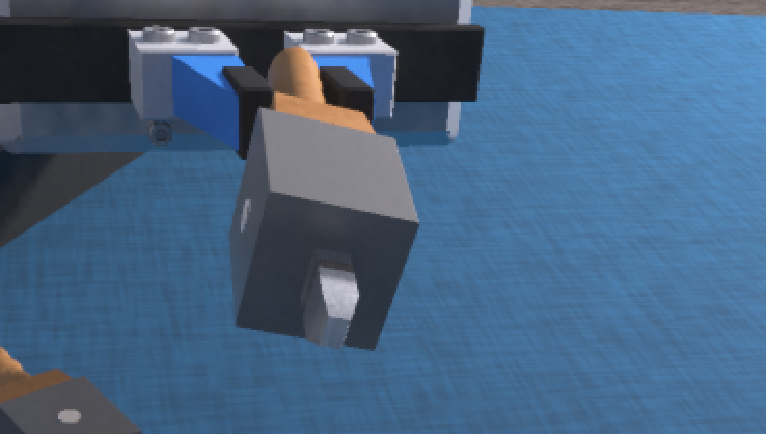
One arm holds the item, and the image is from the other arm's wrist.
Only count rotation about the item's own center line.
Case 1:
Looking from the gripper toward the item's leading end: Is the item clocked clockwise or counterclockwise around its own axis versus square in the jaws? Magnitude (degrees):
10 degrees counterclockwise
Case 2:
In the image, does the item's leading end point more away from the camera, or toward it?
toward
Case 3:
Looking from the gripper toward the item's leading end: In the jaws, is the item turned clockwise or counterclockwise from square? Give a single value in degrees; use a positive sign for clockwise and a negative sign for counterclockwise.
-10
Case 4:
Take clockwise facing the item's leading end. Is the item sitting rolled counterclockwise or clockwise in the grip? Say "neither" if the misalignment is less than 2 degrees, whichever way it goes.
clockwise
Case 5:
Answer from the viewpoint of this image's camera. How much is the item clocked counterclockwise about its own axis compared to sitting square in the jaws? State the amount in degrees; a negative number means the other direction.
-10
